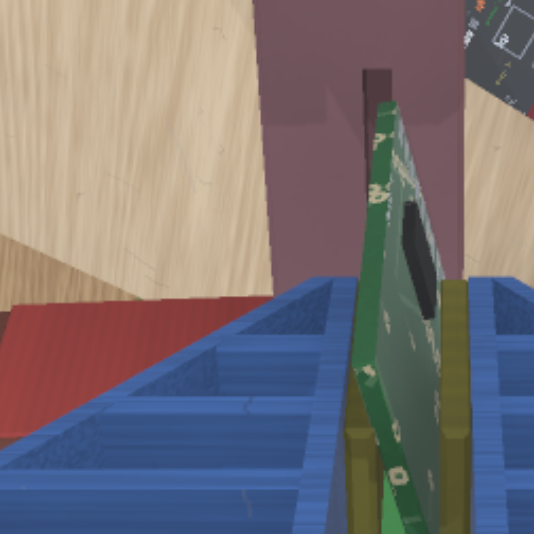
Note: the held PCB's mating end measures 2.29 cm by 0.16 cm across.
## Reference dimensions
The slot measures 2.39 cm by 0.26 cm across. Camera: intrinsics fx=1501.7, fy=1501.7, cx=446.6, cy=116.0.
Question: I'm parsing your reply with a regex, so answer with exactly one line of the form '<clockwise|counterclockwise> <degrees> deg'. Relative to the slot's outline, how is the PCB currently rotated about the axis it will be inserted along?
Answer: counterclockwise 12.8 deg

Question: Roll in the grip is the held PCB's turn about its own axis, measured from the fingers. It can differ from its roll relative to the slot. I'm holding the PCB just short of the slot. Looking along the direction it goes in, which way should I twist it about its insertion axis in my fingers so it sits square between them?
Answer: Clockwise

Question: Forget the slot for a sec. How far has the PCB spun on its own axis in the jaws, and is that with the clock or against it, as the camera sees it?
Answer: 12.8 degrees against the clock

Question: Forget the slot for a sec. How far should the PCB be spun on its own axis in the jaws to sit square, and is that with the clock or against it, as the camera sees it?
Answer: 12.8 degrees with the clock

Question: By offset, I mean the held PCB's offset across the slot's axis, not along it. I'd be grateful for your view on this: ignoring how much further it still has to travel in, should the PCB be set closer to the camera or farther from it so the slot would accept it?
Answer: farther

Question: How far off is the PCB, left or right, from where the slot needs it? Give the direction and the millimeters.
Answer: 3.6 mm right

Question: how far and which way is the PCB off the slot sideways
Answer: 3.6 mm right
